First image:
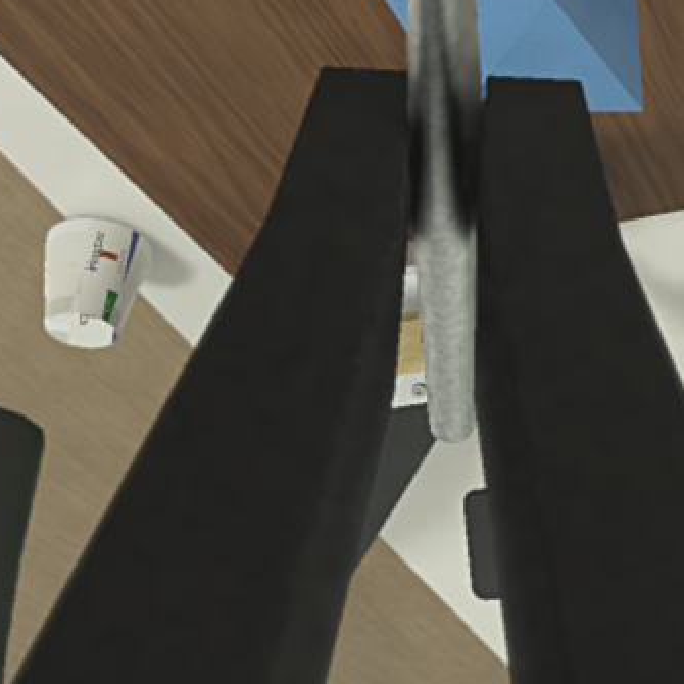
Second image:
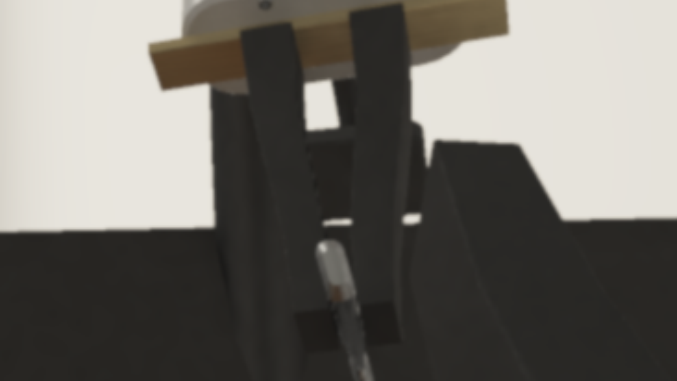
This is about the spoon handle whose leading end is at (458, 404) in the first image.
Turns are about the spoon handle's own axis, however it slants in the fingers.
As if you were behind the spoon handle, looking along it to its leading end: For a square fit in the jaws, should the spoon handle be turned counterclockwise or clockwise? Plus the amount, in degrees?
Counterclockwise, 9 deg
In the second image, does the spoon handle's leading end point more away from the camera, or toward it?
Toward
